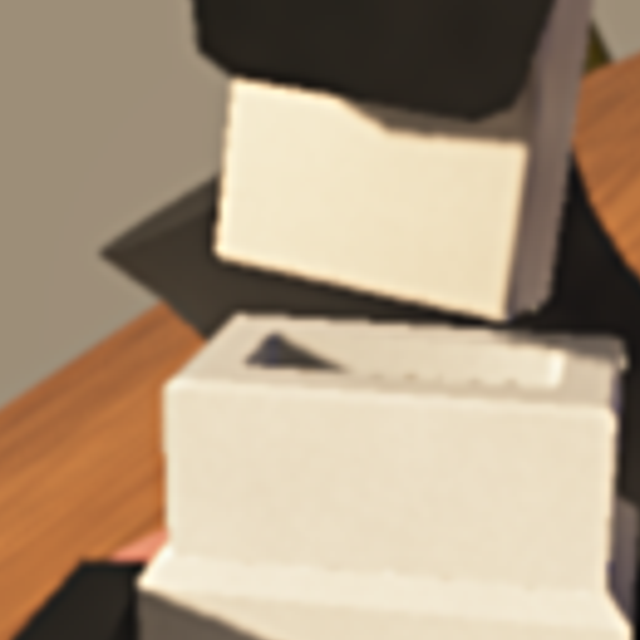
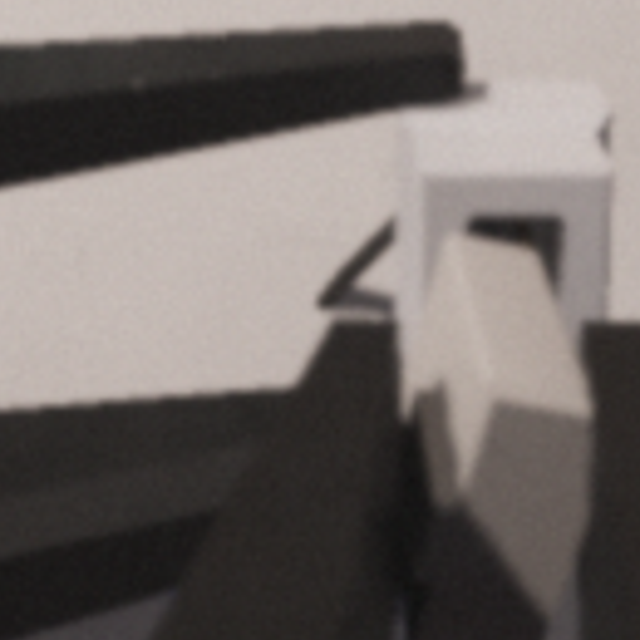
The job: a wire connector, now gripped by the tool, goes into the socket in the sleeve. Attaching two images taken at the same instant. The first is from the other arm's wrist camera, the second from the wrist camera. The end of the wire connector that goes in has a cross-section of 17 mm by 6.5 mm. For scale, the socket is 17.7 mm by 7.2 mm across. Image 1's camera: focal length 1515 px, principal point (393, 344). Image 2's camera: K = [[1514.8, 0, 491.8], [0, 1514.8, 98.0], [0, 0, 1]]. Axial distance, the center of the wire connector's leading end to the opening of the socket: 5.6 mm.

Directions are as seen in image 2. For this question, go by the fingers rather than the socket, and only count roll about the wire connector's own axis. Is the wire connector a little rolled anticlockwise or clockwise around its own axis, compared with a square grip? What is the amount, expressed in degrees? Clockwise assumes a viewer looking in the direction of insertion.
16° clockwise
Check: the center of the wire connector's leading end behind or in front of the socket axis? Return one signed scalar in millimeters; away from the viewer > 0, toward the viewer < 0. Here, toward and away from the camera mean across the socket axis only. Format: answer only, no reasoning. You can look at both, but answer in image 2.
-1
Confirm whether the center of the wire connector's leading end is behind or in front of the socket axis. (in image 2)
in front
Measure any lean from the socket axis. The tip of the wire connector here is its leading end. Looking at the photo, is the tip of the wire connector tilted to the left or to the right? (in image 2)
To the left.
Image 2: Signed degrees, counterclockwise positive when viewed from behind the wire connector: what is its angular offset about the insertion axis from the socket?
-15
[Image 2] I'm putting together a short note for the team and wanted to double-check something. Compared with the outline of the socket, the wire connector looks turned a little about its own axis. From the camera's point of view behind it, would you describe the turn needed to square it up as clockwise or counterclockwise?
Counterclockwise
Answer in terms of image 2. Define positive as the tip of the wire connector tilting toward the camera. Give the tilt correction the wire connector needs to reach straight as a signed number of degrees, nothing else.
-7
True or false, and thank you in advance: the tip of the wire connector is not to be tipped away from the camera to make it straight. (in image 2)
False
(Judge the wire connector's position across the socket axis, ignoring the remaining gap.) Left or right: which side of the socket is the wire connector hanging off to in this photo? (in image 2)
left
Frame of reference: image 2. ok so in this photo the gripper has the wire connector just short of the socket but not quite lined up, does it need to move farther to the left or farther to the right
farther to the right
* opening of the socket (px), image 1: (405, 357)
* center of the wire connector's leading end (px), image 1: (380, 280)
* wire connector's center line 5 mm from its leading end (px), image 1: (392, 187)
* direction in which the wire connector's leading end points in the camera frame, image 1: [-0.13, 0.96, 0.24]
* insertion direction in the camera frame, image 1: [-0.01, 0.96, 0.29]
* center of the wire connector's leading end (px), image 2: (458, 353)
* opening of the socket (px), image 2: (513, 332)
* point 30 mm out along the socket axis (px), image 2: (558, 544)
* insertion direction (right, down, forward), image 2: [-0.06, -0.22, 0.97]
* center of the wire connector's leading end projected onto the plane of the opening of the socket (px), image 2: (455, 323)
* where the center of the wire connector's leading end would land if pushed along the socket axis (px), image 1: (379, 379)
